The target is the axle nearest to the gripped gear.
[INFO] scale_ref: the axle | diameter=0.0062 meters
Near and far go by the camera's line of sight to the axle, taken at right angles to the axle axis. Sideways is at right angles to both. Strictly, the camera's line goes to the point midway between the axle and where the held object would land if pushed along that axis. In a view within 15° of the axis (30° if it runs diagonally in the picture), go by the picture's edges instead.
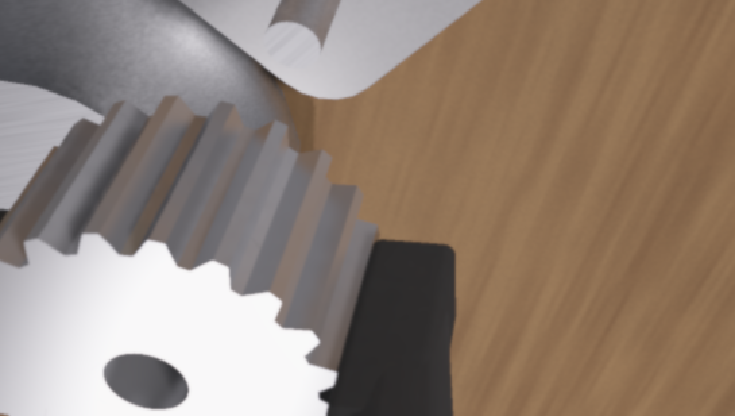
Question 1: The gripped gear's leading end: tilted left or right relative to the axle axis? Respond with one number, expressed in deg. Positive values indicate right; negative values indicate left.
1
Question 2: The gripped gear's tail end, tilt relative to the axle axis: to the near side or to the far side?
near side
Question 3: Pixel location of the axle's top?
(292, 45)
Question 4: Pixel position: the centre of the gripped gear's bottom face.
(212, 236)
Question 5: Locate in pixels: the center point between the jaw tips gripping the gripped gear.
(203, 262)
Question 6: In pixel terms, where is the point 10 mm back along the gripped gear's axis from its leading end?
(175, 317)
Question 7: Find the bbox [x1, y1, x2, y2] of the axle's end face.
[263, 21, 320, 68]
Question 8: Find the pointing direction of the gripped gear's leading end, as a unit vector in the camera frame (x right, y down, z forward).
[0.07, -0.61, 0.79]
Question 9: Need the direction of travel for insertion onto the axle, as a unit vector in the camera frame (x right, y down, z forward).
[0.08, -0.66, 0.75]
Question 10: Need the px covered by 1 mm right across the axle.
9.4
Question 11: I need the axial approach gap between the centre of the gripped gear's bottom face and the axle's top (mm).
29.0
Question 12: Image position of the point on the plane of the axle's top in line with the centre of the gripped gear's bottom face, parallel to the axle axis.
(292, 45)
